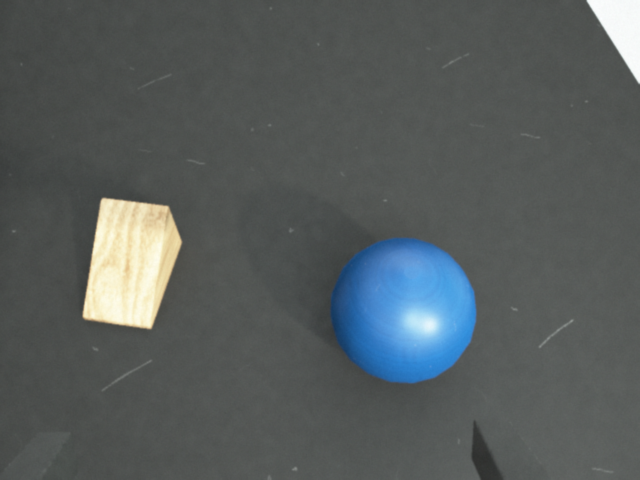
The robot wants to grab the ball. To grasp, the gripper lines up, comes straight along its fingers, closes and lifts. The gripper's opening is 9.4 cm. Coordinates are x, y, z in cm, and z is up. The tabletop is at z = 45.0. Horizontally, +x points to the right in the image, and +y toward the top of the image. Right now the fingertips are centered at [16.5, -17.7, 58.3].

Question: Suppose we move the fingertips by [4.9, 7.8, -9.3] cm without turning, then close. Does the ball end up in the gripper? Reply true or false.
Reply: true

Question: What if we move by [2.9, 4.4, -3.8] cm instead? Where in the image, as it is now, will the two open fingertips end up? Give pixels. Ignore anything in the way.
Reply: [236, 345] and [514, 337]
